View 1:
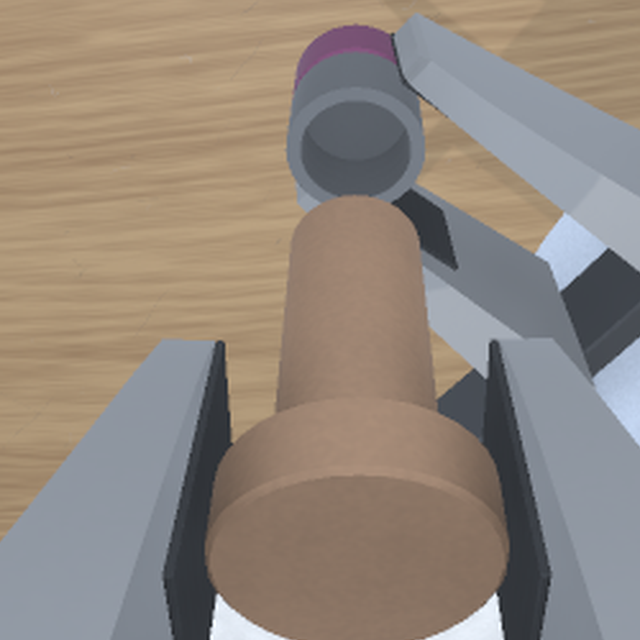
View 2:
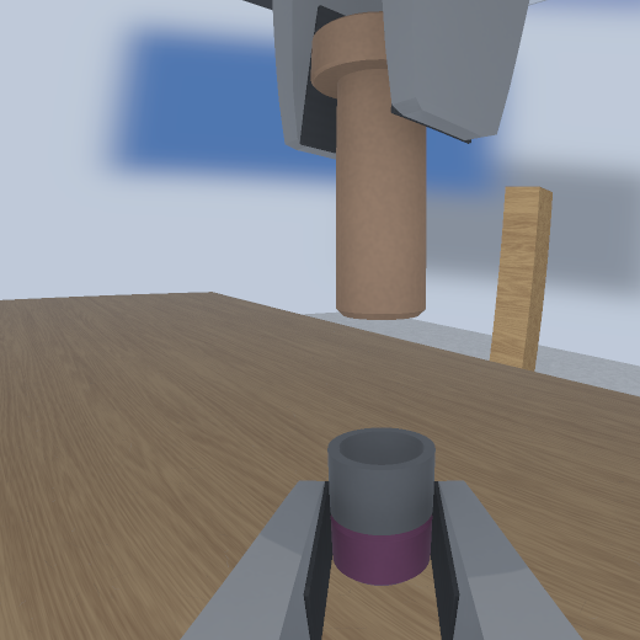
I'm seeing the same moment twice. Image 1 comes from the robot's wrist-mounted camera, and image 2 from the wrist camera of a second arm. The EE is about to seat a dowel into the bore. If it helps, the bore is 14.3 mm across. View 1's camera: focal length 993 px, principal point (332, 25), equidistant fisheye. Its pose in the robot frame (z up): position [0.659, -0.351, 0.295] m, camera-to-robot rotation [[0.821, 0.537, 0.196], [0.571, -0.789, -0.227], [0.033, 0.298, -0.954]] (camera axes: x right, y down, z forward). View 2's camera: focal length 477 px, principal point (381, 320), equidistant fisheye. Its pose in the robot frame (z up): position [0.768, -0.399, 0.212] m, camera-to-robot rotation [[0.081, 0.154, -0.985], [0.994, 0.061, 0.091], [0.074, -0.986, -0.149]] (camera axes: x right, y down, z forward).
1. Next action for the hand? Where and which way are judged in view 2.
It's lined up and straight, so guide it straight in.
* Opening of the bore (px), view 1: (355, 151)
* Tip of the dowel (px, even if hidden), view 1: (355, 245)
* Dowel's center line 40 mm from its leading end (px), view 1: (357, 526)
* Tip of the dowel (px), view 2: (380, 314)
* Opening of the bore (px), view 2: (381, 446)
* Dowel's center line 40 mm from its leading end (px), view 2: (381, 66)
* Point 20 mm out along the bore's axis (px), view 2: (381, 328)
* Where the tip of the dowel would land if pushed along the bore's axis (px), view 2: (380, 446)
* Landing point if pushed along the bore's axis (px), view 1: (355, 151)
